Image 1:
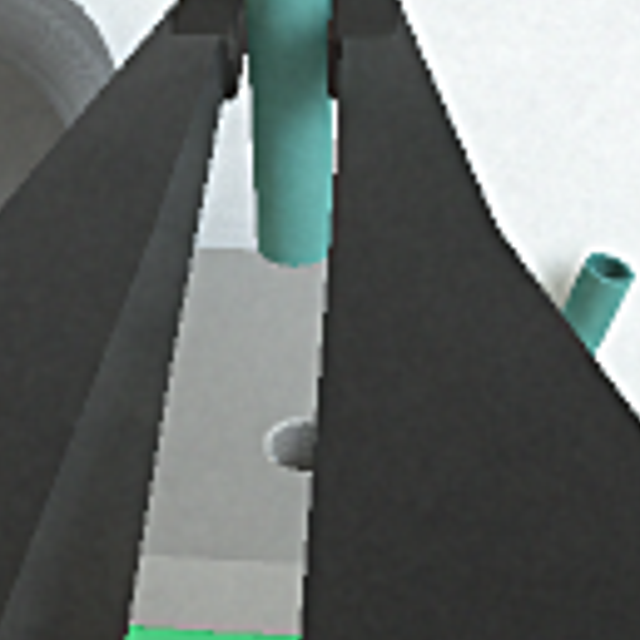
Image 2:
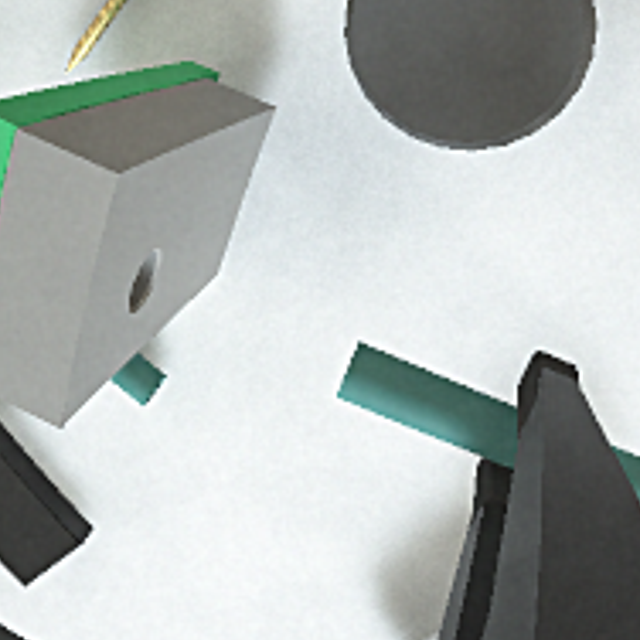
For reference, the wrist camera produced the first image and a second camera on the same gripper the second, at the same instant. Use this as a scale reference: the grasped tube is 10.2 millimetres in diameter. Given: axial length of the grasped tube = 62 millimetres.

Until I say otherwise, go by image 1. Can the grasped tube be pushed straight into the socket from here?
Yes. It's lined up and straight, so slide it straight in.
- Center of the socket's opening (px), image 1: [304, 443]
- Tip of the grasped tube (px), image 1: [295, 244]
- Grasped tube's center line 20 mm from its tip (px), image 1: [291, 116]
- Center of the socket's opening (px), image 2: [145, 281]
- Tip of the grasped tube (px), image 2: [347, 369]
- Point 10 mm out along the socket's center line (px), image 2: [196, 304]
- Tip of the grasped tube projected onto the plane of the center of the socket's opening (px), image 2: [145, 280]
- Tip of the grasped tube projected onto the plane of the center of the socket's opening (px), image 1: [303, 442]
